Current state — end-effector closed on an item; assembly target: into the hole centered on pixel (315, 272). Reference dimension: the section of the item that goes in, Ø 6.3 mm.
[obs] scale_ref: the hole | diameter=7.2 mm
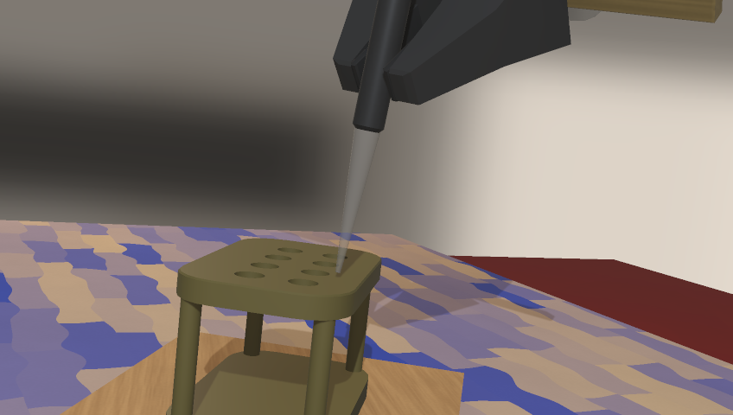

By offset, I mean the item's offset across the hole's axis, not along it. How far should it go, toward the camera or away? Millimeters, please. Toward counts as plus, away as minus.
-4.3 mm
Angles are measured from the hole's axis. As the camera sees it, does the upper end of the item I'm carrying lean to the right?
Yes
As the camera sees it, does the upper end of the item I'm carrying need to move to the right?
No
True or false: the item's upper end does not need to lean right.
true
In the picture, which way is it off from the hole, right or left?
right
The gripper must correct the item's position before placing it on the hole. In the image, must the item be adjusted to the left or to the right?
To the left
